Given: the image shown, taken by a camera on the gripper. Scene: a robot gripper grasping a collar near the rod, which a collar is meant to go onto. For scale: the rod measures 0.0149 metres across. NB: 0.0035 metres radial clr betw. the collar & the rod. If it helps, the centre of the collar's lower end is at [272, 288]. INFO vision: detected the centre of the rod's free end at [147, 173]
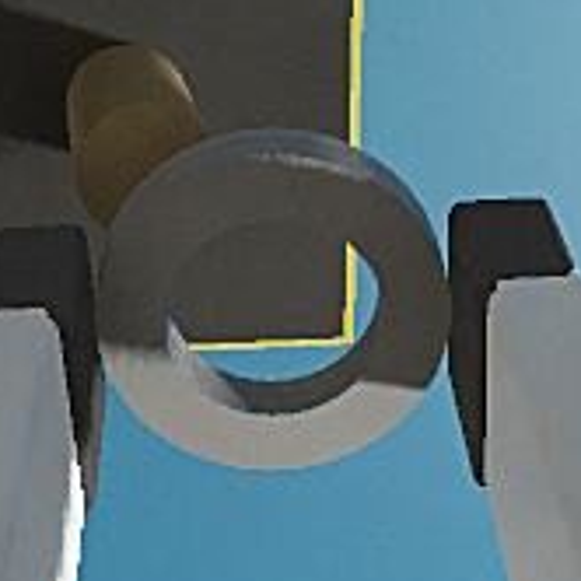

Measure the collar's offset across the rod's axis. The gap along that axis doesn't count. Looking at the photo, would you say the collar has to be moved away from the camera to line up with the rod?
No
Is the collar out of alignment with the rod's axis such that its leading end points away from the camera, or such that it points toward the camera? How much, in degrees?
Toward, 6°
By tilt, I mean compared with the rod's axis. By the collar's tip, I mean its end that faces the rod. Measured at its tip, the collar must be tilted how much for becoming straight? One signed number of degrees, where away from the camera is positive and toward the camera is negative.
+6°
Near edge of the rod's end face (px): [121, 106]
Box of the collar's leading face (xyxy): [100, 128, 442, 432]
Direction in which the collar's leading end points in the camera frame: [-0.06, -0.52, 0.85]
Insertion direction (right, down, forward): [-0.18, -0.38, 0.91]
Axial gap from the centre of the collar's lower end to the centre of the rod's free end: 8 mm
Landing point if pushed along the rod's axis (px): [261, 264]
